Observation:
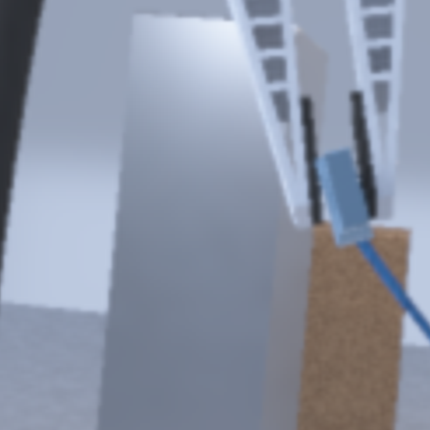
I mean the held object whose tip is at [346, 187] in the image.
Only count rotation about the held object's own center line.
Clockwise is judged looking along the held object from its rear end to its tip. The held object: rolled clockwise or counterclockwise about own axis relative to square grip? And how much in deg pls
Clockwise, 8.6°
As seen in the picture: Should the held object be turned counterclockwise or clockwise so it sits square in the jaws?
Clockwise
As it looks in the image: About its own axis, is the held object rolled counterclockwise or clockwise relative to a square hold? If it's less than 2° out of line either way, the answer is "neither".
Counterclockwise
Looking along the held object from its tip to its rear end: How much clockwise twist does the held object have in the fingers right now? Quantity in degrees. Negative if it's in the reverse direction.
-8.6
